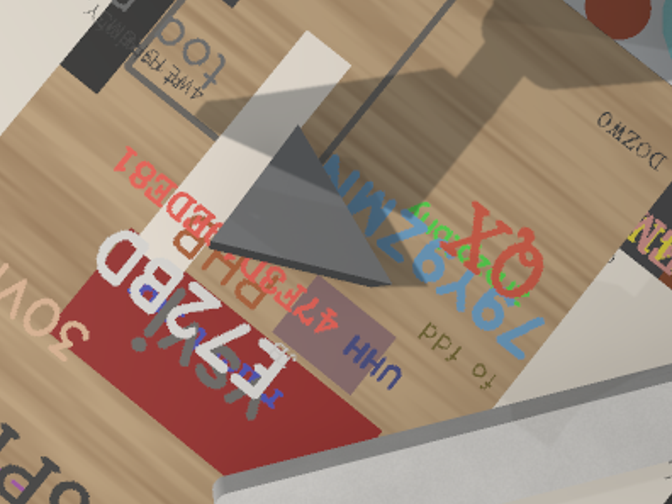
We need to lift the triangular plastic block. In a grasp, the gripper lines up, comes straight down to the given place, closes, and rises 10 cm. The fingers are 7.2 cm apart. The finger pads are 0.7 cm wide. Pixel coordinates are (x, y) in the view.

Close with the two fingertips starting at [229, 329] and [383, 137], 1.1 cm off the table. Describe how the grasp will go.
It's held firmly, and lifts cleanly.
